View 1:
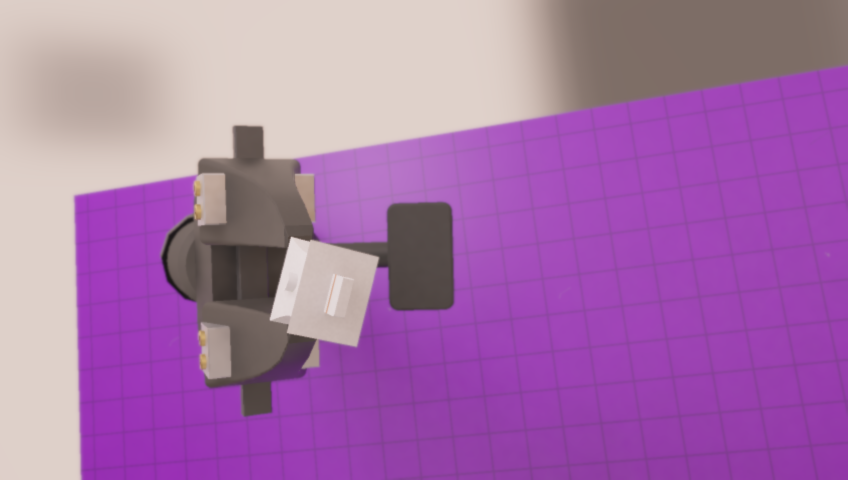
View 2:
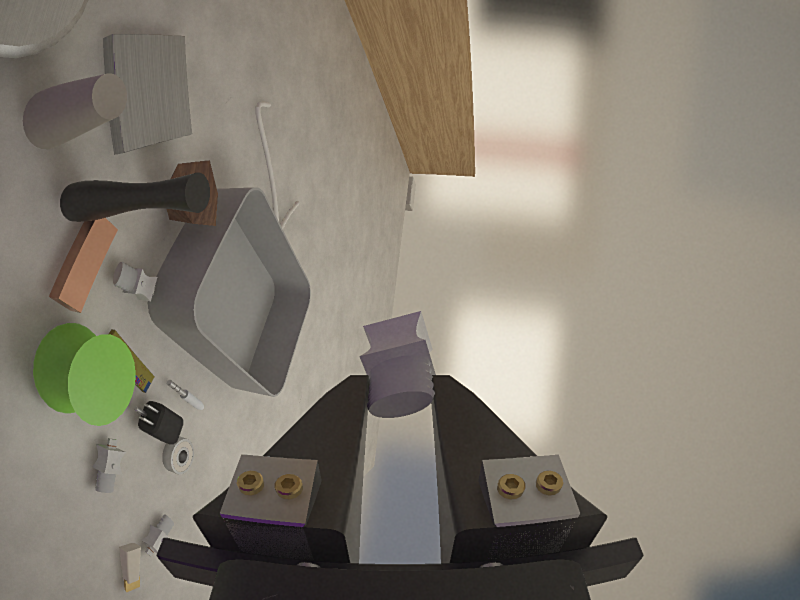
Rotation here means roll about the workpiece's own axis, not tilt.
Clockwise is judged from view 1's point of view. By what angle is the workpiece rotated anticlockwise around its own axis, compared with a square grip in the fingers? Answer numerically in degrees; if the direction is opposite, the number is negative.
-16
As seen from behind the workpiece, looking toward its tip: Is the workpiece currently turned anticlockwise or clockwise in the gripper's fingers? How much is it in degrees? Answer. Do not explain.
Anticlockwise, 16°
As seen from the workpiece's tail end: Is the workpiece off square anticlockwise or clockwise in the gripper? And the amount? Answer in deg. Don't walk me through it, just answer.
Anticlockwise, 16°
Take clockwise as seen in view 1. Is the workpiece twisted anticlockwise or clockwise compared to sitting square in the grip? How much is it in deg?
Clockwise, 16°
